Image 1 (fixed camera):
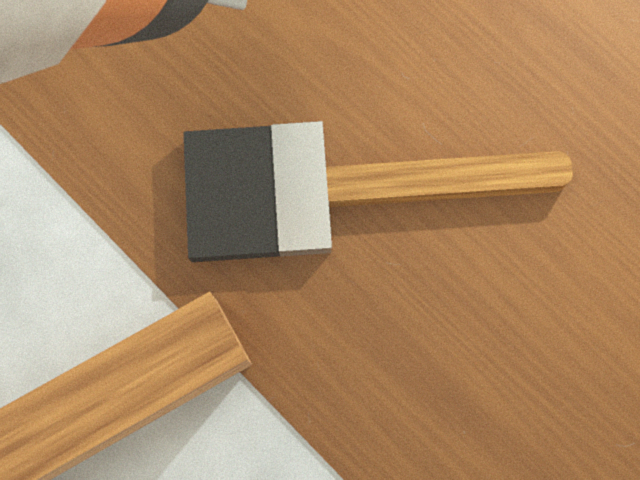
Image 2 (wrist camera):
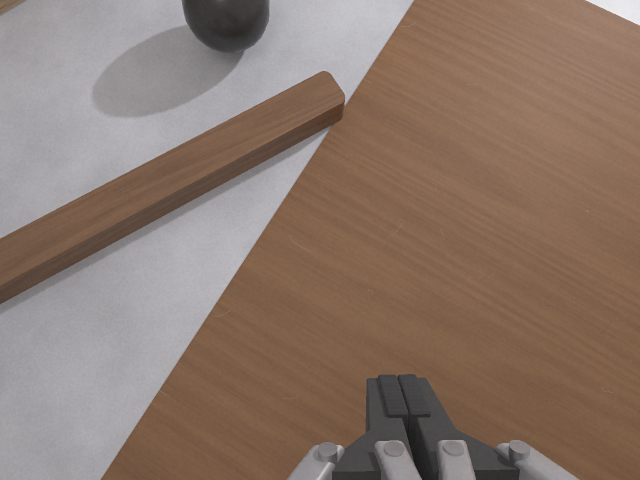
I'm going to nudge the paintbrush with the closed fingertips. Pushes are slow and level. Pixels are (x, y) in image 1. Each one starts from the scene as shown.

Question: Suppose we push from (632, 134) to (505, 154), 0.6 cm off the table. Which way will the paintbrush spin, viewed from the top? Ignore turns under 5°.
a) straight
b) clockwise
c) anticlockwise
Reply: a

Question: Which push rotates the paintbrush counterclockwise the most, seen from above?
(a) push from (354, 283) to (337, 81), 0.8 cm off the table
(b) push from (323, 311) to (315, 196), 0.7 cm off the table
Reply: (a)
